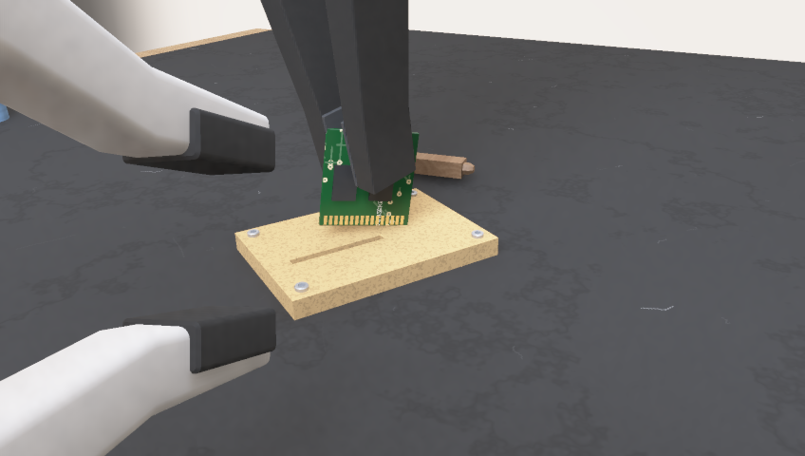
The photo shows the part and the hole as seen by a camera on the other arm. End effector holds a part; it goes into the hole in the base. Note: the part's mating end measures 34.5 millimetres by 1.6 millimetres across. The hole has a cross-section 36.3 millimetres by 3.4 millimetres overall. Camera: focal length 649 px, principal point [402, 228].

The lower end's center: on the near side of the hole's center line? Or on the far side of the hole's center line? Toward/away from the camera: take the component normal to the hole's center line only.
far side
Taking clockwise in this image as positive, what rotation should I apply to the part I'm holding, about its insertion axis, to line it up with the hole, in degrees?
-11°
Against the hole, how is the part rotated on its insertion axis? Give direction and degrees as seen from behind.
Clockwise 11°
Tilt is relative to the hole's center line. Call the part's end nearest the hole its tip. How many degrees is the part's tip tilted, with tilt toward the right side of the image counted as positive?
-8°
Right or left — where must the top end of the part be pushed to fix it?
It must be pushed to the left.
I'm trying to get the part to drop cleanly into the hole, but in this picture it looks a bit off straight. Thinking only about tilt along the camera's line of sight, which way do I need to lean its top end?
Toward the camera
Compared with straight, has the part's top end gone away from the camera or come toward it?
Away
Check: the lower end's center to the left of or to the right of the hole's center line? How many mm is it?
9.8 mm right
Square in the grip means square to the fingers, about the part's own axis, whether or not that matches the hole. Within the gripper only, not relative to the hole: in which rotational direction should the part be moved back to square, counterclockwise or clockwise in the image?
Counterclockwise
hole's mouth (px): [338, 248]
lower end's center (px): [364, 224]
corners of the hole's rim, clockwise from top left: [289, 259], [380, 234], [384, 237], [293, 263]
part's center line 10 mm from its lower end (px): [366, 199]
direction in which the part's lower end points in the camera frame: [-0.12, 0.94, 0.32]
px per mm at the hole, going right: 2.8
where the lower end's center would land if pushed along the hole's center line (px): [364, 232]
